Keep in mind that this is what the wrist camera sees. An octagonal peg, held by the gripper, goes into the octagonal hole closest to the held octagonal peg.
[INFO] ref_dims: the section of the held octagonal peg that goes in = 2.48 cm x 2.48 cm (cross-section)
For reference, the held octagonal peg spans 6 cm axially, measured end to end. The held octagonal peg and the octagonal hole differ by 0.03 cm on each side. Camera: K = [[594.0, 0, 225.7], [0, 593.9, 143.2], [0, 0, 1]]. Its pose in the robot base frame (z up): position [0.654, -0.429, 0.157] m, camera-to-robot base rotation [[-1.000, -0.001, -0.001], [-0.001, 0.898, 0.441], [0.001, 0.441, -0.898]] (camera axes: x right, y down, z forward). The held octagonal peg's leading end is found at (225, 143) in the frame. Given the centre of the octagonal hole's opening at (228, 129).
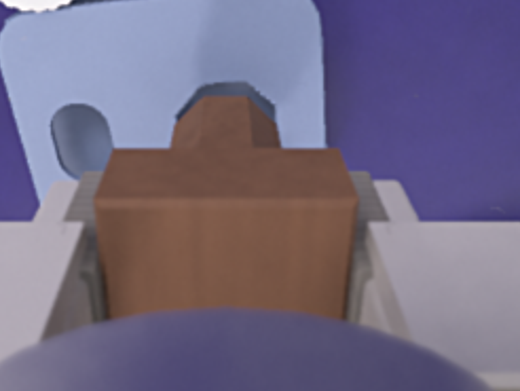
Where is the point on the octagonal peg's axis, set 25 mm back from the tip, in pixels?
(225, 193)
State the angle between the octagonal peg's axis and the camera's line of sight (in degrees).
25
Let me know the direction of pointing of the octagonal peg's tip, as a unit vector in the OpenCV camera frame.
[0.00, -0.42, 0.91]
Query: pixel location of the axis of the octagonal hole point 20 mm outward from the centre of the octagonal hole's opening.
(228, 166)
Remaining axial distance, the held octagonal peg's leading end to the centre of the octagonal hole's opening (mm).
10 mm
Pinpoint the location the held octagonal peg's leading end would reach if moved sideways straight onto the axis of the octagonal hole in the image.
(228, 146)
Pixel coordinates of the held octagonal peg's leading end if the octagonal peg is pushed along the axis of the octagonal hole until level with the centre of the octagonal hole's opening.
(225, 126)
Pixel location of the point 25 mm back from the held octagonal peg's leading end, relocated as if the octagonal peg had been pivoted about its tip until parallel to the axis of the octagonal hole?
(225, 196)
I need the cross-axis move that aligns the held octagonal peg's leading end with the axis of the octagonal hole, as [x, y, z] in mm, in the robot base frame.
[-0.6, 0.8, 0.0]
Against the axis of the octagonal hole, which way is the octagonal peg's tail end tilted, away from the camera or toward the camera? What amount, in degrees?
1° toward
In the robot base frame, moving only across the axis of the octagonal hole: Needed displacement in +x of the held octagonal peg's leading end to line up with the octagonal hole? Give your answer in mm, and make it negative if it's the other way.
-1
